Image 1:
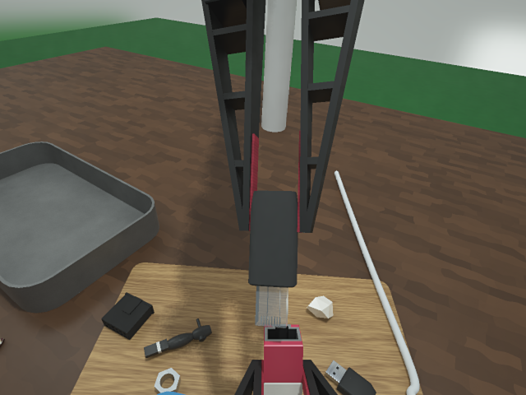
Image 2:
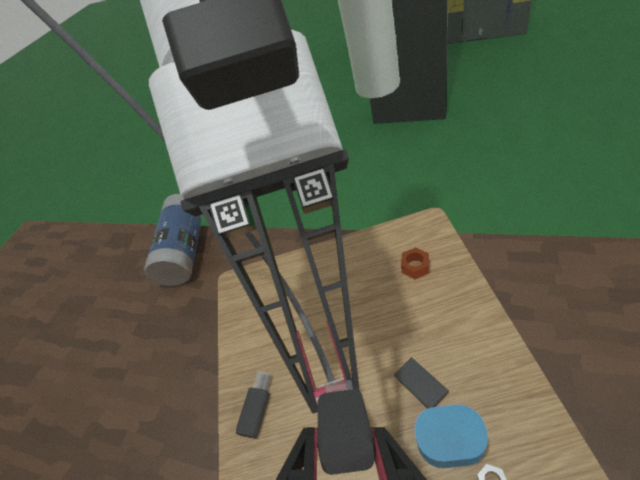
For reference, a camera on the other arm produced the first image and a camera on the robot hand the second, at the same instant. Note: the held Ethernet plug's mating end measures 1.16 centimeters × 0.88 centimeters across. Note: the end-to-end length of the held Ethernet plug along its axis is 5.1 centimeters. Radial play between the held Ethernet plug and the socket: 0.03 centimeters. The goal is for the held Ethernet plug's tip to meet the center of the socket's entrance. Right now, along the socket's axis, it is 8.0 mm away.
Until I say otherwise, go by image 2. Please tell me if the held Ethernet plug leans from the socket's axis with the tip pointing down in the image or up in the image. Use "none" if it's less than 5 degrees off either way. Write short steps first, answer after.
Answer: Tip at (339, 388)
50 mm back along its center line: (346, 454)
If it were straight, that would be at (338, 410)
The difference has a component of 45.9 px down in the image
At about 3.46 px/mm, that's 45.9 / 3.46 = 13.3 mm
Its tail end leans asin(13.3 / 50) = 15° that way, so its tip points up in the image
=> Up

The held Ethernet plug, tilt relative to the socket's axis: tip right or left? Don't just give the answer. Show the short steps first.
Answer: Tip at (339, 388)
50 mm back along its center line: (346, 454)
If it were straight, that would be at (338, 410)
The difference has a component of 7.9 px right
At about 3.17 px/mm, that's 7.9 / 3.17 = 2.5 mm
Its tail end leans asin(2.5 / 50) = 3° that way, so its tip points left
=> Left

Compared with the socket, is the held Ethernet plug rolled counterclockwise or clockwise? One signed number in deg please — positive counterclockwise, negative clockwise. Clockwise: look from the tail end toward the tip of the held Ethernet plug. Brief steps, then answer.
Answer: Across its tip, its midline runs from (326, 390) to (351, 387)
Matched to the socket, that would run from (326, 392) to (351, 384)
So it's rolled about 10° clockwise
=> -10

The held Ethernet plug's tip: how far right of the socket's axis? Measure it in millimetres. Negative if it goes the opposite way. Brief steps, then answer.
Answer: Tip at (339, 388), socket at (334, 403)
Gap along the axis ≈ 8.0 mm
Pushed straight in, it lands at (339, 386)
Its miss has a component of 5.3 px right
Scale that way ≈ 2.16 px/mm
Offset = 5.3 / 2.16 = 2.5 mm
=> 2.5

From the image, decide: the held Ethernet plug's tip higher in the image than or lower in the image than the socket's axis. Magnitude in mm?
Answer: 7.5 mm higher
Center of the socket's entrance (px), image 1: (282, 334)
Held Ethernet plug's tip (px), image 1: (271, 324)
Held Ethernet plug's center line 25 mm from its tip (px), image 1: (273, 258)
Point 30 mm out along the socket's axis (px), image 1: (283, 263)
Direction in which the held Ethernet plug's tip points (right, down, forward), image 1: [-0.03, 0.99, -0.11]
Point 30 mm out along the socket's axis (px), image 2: (332, 417)
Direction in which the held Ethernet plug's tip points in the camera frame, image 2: [0.00, -0.02, 1.00]
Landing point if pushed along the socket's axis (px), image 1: (271, 343)

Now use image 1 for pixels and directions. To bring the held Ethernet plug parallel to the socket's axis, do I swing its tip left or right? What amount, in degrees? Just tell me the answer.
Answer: 1 degree right

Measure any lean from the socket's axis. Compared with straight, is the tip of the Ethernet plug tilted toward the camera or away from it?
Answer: The tip is tilted 16° toward the camera.
